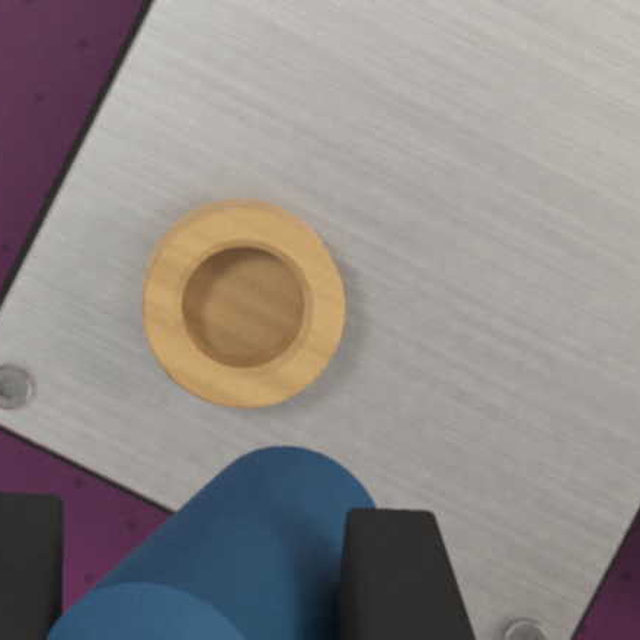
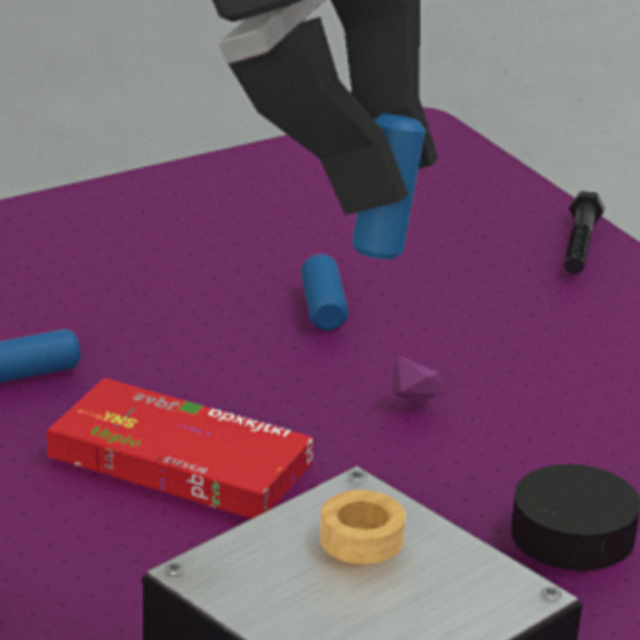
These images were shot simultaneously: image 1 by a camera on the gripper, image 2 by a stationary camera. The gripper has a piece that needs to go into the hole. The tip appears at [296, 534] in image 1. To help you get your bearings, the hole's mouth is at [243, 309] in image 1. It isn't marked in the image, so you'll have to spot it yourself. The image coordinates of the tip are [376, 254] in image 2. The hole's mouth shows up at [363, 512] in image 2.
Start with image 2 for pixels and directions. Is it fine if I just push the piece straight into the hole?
No. Tilt the piece's rear end 6.1° left and 17.0° towards the camera, pivoting on its tip. Move the piece 1 mm right. Then guide it straight in.
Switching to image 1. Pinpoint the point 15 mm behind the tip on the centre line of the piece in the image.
[244, 596]
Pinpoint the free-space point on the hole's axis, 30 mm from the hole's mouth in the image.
[256, 362]
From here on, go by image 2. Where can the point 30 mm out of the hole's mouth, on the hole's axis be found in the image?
[368, 427]
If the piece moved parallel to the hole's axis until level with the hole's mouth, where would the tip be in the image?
[360, 512]
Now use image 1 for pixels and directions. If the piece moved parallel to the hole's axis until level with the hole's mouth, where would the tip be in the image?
[243, 316]
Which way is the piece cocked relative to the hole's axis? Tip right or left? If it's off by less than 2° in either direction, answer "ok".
right
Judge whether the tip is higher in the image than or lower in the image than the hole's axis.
lower
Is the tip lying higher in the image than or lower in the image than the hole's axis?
lower
